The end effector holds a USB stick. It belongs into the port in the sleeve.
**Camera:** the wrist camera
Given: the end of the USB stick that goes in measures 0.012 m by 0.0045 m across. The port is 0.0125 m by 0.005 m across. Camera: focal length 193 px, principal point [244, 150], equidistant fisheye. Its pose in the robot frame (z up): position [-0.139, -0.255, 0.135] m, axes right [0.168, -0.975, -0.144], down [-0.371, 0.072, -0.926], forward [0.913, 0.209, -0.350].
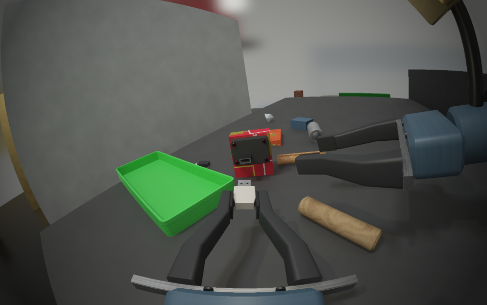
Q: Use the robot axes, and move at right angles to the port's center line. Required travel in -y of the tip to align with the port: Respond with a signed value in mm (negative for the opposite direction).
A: -6.3

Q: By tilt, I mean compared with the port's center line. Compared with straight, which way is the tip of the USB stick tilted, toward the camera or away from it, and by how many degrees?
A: Toward the camera, 7°

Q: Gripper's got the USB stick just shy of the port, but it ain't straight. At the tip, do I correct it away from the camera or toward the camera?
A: Away

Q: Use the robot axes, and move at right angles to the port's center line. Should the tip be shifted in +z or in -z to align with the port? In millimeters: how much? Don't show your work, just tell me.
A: -z, 9.1 mm

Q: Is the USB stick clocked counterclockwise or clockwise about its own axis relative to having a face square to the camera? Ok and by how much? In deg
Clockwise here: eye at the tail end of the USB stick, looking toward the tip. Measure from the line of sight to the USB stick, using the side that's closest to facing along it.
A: Unclear from this view: probably between 6 deg clockwise and 21 deg counterclockwise. I'd look again from closer, or from another side.

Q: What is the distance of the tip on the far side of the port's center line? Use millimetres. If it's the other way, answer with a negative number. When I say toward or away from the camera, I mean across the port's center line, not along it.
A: -10.6

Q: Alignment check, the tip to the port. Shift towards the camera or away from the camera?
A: Away

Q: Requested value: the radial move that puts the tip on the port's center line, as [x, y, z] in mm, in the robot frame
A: [-0.5, 6.3, -9.1]

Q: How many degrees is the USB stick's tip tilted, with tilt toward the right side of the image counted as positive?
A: -6°

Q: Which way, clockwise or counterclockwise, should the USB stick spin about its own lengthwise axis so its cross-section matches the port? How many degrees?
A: Unclear from this view: probably between 4 deg counterclockwise and 32 deg counterclockwise. A closer look or another angle would help.

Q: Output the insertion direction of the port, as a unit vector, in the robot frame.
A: [1.00, 0.08, 0.00]

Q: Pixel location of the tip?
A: [244, 181]

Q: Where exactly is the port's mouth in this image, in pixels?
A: [245, 160]

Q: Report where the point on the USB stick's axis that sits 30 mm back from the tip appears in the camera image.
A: [244, 204]

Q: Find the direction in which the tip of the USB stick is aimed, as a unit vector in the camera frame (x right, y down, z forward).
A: [-0.01, -0.48, 0.87]

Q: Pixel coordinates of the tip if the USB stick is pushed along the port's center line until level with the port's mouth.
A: [249, 153]

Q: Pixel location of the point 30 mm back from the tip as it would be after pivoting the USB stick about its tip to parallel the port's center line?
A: [241, 200]
